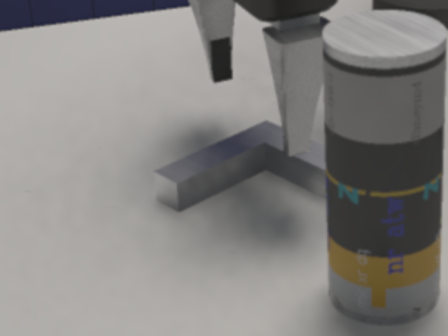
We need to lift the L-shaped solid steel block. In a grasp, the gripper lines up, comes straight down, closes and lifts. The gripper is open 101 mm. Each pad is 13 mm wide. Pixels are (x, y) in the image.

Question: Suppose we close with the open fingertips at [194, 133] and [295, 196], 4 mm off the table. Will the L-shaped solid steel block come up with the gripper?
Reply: Yes.
